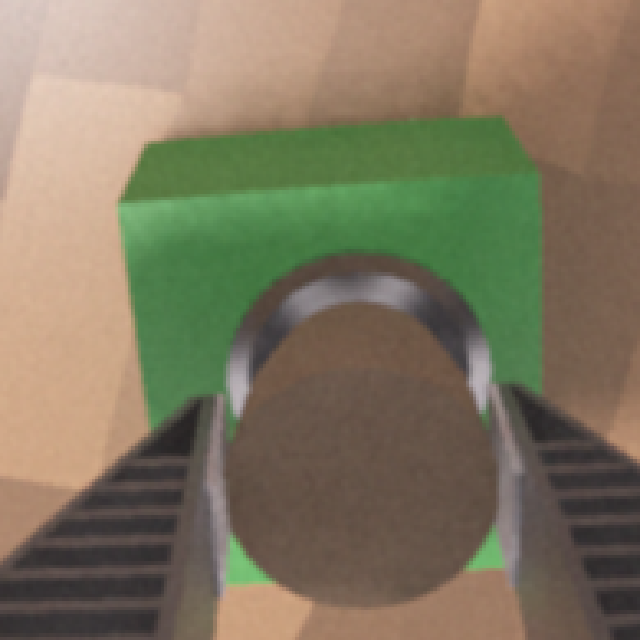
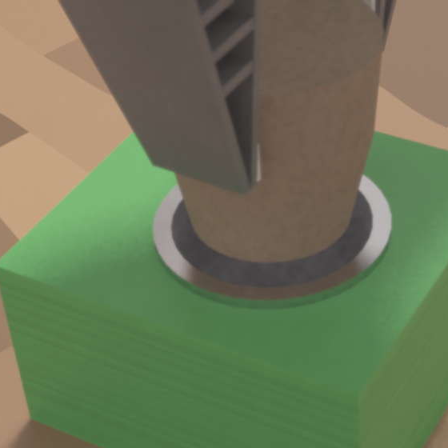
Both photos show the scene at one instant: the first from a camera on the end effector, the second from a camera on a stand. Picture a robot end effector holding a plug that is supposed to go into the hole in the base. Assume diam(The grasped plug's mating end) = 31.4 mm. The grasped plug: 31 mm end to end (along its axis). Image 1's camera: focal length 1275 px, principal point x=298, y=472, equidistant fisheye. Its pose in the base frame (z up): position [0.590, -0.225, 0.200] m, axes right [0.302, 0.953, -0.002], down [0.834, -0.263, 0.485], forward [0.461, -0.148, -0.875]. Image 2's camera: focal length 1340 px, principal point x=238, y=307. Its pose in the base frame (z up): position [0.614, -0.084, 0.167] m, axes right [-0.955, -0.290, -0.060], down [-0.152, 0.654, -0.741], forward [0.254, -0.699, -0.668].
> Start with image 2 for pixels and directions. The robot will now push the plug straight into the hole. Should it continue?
Yes. It's lined up and straight, so push it straight in.
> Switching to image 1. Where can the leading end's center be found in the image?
x=359, y=383
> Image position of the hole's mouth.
x=359, y=377
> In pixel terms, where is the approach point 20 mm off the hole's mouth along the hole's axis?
x=366, y=443
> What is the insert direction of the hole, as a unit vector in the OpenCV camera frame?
[0.00, -0.48, 0.87]
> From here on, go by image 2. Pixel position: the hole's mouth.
x=271, y=221
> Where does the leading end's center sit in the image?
x=270, y=212
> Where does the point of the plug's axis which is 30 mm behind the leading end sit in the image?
x=265, y=41
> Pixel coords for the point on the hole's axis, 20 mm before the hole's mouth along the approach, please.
x=265, y=113
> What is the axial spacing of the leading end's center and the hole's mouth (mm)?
2 mm
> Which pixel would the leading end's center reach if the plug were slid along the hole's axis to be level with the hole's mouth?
x=271, y=220
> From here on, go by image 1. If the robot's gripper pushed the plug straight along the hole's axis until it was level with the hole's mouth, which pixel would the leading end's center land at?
x=359, y=378
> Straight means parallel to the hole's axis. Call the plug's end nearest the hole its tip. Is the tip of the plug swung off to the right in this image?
Yes.
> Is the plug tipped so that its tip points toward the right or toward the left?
Its tip points toward the right.
